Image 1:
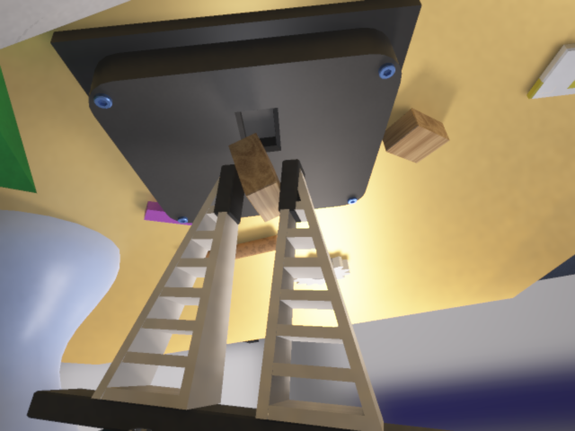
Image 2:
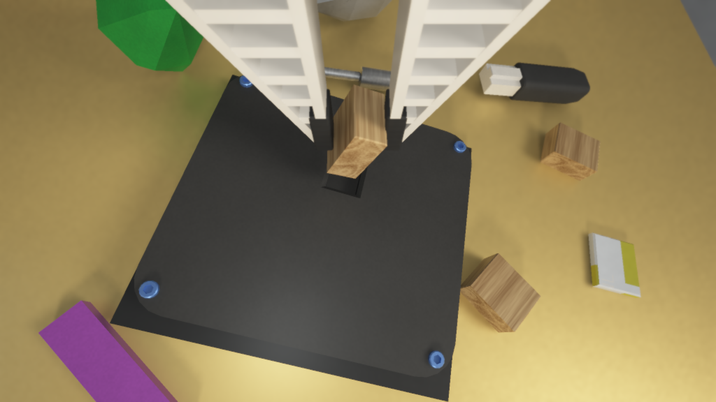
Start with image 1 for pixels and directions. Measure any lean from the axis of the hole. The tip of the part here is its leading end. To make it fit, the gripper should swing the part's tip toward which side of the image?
Right
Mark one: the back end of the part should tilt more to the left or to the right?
left
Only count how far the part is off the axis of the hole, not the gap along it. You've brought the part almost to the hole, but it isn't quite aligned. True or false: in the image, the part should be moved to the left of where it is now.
False
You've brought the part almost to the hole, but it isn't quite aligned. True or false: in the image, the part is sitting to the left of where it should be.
True
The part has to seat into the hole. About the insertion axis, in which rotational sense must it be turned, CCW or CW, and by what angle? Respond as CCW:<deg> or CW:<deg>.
CW:12.7
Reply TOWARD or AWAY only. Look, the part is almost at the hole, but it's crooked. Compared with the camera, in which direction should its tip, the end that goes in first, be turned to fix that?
TOWARD
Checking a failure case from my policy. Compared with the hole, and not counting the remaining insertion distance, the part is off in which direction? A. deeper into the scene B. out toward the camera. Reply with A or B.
A
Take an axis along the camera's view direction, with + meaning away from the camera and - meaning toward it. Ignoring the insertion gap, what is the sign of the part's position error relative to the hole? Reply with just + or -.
+
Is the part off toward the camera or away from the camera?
away from the camera
